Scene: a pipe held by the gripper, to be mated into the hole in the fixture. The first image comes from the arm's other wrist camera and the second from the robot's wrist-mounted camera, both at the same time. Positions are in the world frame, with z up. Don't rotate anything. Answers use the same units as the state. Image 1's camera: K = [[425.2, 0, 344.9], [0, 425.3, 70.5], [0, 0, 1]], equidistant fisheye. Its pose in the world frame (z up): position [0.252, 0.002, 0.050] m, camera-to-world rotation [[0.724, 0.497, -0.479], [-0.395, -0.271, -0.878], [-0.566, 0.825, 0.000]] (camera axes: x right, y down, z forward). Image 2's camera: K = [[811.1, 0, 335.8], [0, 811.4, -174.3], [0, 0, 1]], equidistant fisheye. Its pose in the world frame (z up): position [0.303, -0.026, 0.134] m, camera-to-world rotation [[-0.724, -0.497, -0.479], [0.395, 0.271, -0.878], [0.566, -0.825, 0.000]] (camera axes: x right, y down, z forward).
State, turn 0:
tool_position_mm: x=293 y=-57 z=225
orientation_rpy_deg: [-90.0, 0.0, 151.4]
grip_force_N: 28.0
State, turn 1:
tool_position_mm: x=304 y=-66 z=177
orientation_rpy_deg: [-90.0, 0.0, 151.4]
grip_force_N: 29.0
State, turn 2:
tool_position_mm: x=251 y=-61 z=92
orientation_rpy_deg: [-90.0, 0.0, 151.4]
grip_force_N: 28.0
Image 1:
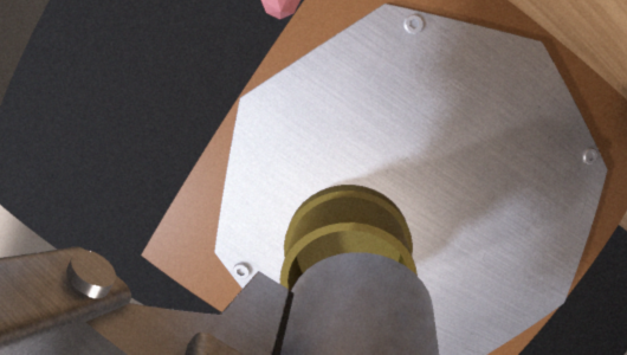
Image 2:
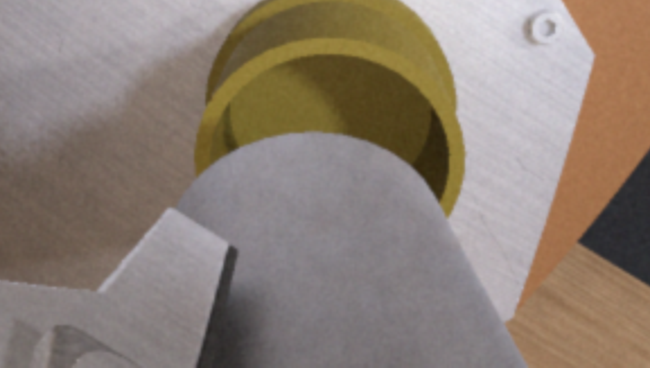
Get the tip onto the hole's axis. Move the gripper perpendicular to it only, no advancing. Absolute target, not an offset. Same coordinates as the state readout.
x=251 y=-61 z=96

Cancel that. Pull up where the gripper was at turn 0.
x=293 y=-57 z=225
